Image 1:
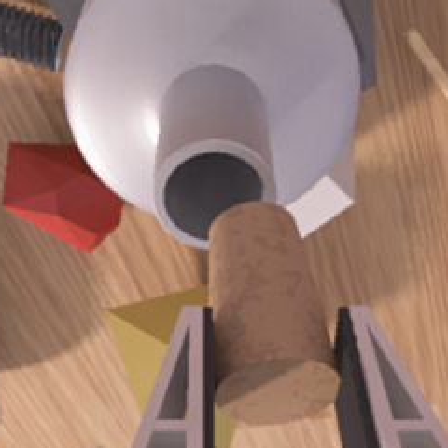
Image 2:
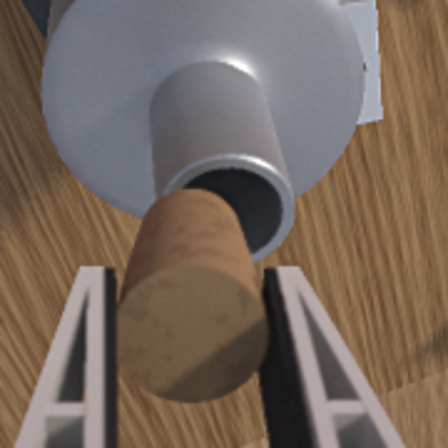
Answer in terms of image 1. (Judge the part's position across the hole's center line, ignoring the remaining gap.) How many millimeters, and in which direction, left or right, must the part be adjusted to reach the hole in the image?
7 mm, left
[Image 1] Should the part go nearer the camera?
Yes
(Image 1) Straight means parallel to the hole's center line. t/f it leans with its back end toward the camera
false
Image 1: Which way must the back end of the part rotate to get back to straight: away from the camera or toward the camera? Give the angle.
Toward the camera, 14°
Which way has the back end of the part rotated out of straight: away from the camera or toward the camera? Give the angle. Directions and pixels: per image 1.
Away from the camera, 14°
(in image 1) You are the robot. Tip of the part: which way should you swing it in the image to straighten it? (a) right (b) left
a
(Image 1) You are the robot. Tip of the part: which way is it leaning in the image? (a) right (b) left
b
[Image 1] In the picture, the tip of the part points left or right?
left
